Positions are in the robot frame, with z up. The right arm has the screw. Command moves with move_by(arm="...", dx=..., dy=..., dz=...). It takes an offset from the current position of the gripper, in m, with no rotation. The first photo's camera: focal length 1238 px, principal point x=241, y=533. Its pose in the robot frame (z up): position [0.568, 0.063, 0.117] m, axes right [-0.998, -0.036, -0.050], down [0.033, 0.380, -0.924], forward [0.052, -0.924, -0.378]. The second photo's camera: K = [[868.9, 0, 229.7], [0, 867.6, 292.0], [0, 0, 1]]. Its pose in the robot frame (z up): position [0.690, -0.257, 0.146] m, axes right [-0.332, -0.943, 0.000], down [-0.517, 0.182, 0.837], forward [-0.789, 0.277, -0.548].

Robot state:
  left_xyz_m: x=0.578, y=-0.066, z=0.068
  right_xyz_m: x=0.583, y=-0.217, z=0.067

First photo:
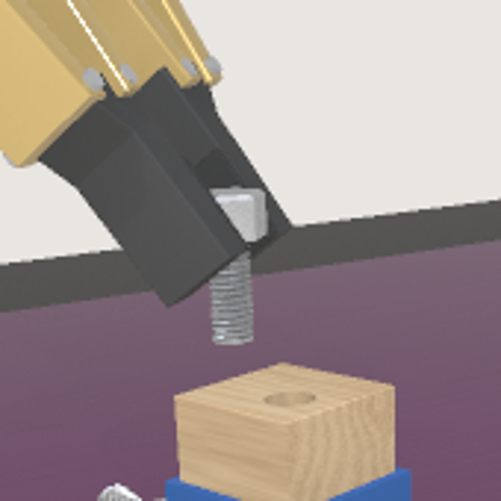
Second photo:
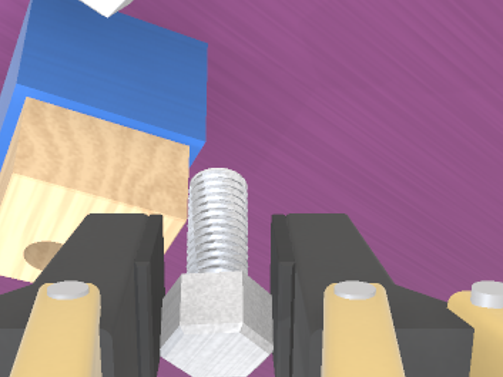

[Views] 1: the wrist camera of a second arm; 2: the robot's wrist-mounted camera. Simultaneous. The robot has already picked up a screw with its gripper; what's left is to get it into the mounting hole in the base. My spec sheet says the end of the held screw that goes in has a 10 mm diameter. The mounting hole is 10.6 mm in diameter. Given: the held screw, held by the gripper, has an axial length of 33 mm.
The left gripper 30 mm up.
move_by(arm="left", dx=0.000, dy=0.000, dz=0.030)
